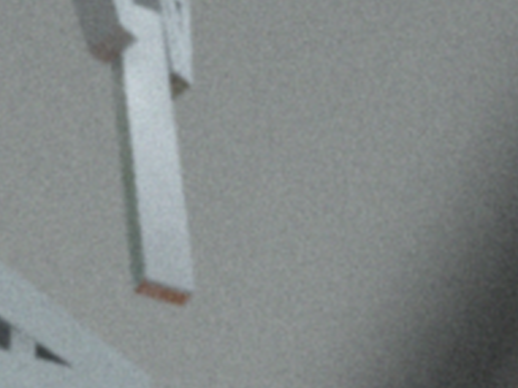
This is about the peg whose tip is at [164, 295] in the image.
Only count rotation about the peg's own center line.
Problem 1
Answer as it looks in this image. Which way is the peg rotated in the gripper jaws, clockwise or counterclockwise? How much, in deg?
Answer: 20° counterclockwise
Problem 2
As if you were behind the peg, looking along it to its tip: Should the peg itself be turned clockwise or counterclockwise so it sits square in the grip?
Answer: Counterclockwise
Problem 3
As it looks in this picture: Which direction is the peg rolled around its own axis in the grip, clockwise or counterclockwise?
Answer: Counterclockwise
